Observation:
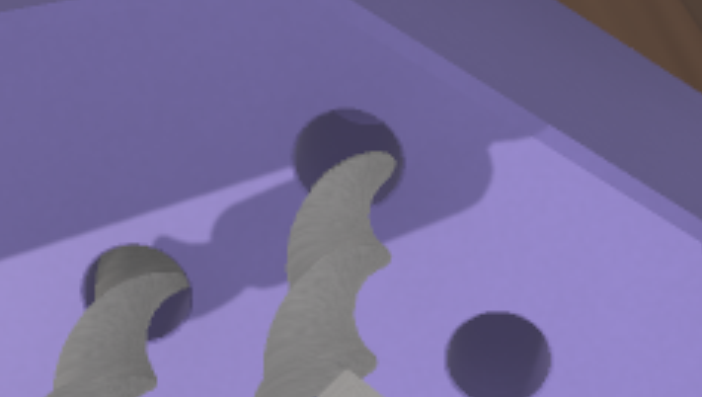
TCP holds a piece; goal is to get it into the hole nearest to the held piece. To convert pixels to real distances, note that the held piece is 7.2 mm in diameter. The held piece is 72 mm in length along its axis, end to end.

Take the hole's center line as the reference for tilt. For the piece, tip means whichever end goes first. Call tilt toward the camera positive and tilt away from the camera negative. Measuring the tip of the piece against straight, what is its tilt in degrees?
-2°
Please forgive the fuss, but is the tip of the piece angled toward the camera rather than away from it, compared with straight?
No
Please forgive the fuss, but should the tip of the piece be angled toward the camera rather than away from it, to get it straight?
Yes
